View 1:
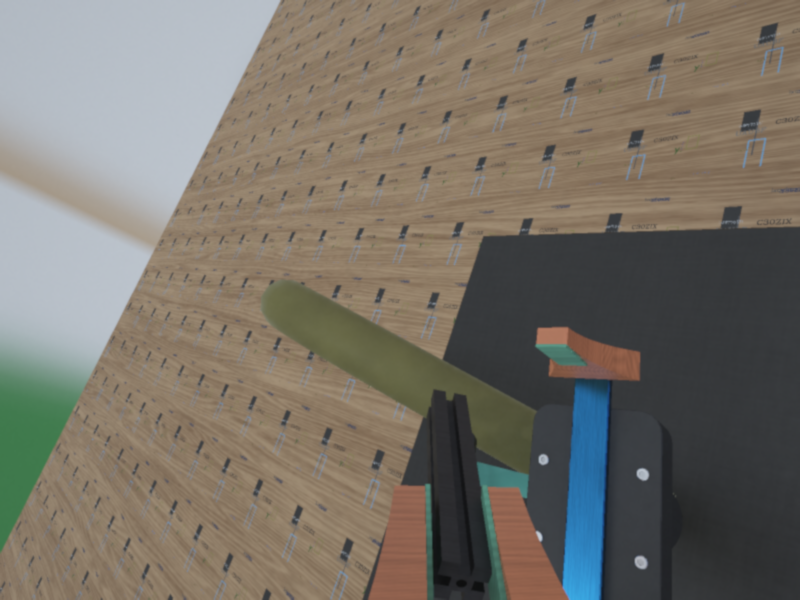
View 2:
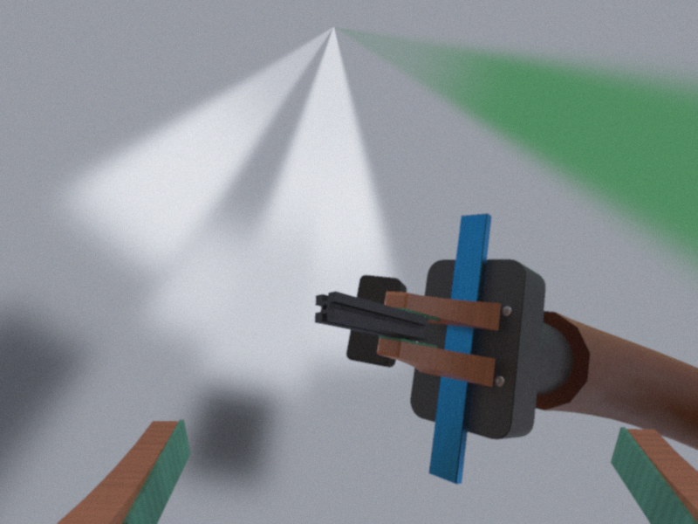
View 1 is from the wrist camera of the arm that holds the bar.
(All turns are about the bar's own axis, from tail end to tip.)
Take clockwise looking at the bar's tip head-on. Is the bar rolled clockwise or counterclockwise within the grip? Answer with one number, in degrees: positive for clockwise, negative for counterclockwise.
-12

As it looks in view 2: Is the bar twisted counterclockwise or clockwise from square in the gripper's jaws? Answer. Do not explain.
Counterclockwise

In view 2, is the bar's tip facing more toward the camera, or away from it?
Toward
